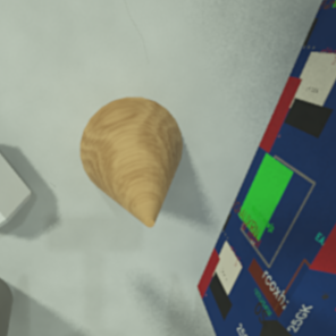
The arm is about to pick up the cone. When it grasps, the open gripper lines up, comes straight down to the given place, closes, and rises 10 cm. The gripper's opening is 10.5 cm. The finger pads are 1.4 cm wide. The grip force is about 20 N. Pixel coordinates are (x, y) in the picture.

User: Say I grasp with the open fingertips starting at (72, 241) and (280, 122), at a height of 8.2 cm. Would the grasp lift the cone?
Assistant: Yes
